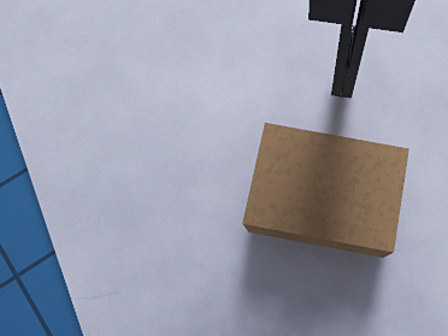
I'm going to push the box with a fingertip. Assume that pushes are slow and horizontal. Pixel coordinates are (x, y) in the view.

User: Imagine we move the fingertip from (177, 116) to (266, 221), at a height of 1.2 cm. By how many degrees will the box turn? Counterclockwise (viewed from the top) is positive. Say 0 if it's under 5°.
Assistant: 16
